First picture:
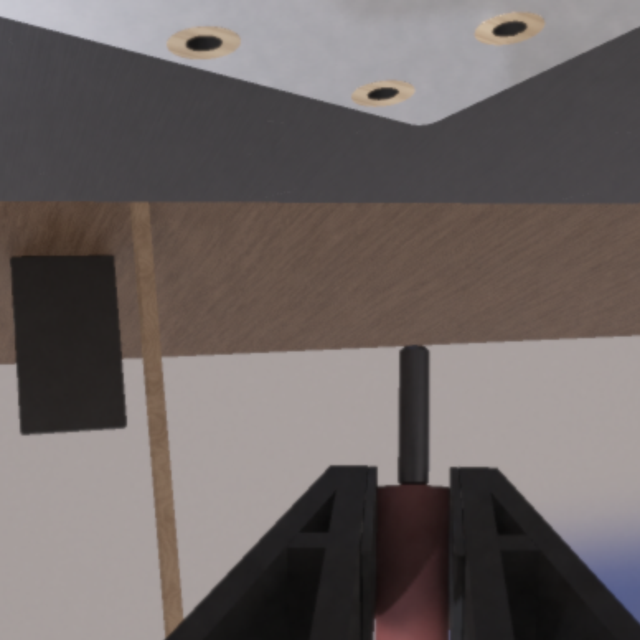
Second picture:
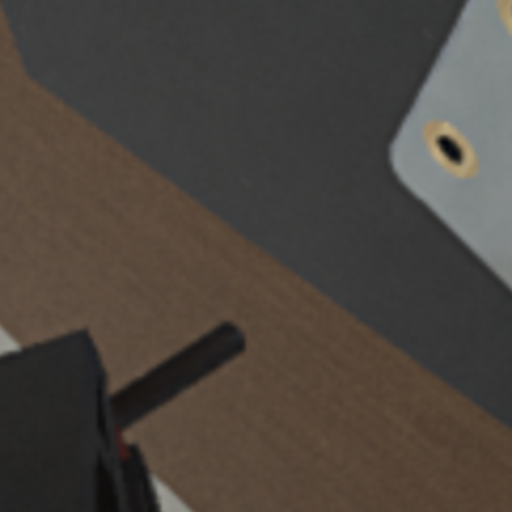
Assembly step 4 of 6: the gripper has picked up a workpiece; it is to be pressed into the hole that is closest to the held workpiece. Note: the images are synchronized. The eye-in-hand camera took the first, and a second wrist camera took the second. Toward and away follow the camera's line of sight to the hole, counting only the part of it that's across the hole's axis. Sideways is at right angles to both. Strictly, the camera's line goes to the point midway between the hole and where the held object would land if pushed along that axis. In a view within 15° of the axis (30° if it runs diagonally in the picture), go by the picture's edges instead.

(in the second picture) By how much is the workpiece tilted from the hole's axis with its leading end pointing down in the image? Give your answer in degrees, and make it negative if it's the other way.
6

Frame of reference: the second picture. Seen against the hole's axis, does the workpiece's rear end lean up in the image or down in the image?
up

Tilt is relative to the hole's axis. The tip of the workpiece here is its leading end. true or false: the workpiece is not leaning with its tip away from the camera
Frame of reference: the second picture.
false

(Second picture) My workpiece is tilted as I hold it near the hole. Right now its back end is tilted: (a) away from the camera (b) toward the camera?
b

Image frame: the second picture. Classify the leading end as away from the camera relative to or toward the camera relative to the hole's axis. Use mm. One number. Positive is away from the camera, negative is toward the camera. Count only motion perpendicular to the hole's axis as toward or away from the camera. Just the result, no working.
0.6

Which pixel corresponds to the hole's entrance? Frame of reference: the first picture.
(383, 93)

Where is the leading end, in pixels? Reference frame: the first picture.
(414, 347)

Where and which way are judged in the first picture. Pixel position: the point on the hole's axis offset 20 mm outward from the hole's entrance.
(401, 236)

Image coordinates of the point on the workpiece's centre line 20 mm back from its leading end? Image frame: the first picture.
(413, 503)

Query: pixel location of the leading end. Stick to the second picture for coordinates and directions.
(237, 334)

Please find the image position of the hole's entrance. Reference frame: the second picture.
(450, 149)

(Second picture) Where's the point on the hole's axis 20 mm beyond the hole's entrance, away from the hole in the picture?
(336, 253)

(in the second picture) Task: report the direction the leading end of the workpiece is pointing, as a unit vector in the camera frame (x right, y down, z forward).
[0.82, -0.42, 0.39]

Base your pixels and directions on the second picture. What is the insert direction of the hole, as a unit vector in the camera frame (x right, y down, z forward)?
[0.76, -0.53, 0.36]

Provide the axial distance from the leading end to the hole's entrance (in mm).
34.7 mm

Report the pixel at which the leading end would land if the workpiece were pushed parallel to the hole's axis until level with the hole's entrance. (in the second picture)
(446, 148)

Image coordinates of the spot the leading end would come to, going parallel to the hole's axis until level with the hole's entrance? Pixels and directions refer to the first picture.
(382, 95)

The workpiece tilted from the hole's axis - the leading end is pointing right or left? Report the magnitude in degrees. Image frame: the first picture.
right, 8°
